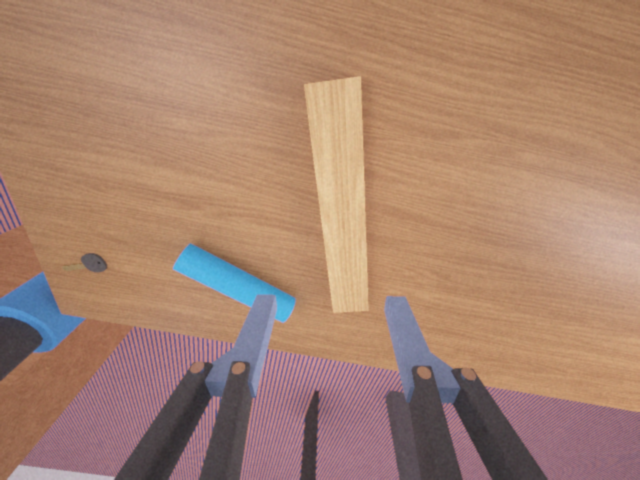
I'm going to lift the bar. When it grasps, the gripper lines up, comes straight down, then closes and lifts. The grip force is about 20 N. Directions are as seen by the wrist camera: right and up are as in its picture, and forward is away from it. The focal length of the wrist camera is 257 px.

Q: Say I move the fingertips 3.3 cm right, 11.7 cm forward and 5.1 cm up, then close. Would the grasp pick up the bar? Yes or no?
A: No

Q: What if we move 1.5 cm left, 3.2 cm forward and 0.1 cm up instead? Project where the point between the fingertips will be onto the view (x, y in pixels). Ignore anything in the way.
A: (303, 289)

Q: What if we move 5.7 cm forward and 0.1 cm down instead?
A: (327, 284)
